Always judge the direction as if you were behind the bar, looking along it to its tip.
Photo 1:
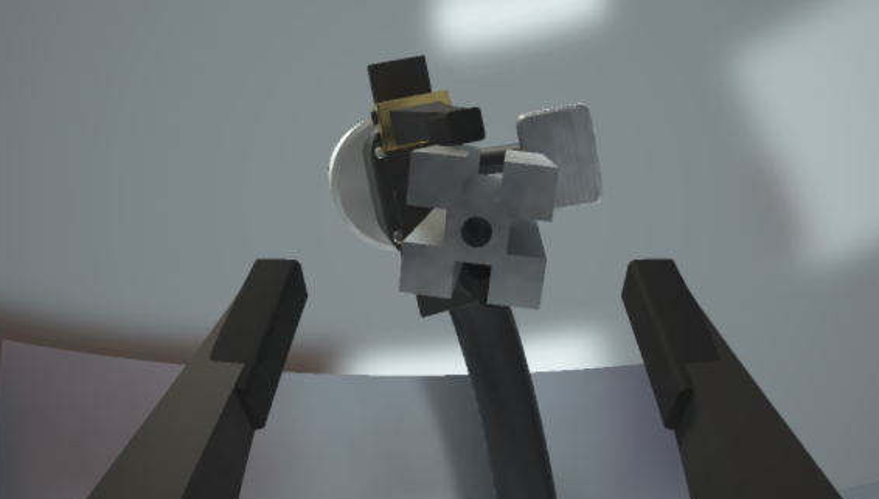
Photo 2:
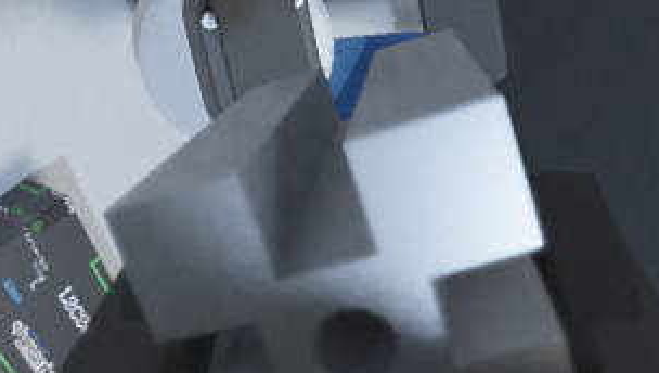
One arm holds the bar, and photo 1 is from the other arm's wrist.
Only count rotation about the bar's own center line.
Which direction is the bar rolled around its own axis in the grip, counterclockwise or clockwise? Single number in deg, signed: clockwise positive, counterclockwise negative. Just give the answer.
-17
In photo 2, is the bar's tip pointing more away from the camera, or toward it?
away
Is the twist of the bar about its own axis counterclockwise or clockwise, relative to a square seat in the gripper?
counterclockwise
